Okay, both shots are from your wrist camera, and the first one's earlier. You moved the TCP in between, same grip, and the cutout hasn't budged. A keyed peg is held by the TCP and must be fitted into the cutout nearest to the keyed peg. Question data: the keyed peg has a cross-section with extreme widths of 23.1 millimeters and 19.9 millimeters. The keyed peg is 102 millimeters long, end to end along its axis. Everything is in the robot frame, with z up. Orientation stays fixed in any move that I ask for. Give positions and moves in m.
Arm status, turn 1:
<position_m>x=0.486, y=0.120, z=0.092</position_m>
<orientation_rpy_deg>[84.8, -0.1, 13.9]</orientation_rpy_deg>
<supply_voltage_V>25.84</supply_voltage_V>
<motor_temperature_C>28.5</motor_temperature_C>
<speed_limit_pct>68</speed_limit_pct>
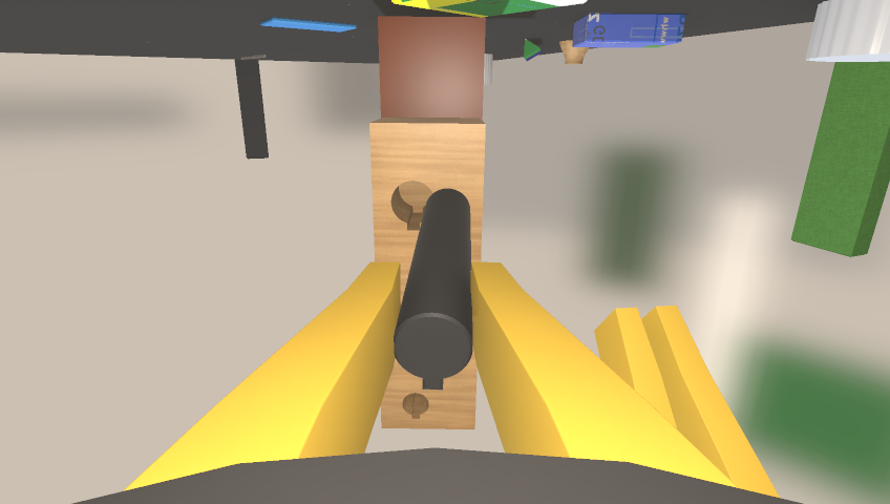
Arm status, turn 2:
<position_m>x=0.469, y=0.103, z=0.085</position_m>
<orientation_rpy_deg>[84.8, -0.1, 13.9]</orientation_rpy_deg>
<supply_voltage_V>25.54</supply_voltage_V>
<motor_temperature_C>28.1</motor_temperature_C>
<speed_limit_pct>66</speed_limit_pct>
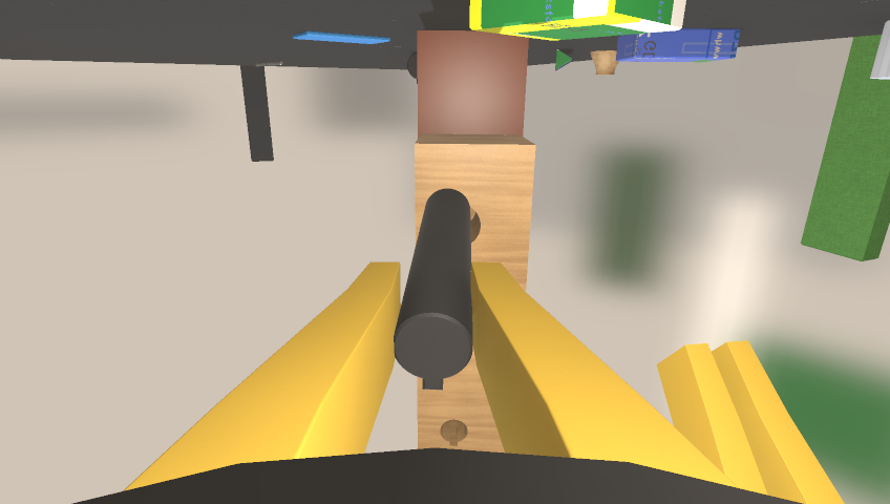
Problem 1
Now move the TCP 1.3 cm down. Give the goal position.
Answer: x=0.469, y=0.103, z=0.072
